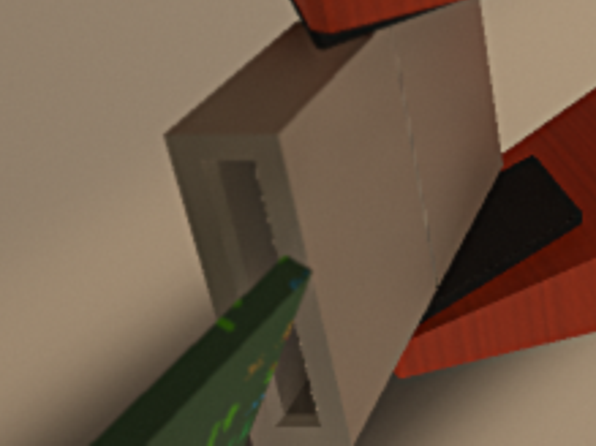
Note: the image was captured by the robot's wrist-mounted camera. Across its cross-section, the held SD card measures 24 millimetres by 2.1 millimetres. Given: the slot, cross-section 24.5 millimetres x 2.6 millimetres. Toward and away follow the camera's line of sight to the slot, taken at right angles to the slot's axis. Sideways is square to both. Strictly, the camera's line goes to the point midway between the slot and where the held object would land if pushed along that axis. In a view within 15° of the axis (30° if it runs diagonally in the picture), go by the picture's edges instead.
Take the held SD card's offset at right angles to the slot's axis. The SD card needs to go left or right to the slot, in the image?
Left

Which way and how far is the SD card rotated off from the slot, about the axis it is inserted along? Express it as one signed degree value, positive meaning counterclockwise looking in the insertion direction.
-27°

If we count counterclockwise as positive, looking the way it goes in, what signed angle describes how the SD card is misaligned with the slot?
-27°

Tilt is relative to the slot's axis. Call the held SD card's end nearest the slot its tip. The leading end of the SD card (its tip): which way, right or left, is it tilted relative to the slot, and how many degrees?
Right, 9°

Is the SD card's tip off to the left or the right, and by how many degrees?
The right, 9°

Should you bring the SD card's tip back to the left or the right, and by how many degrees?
The left, 9°
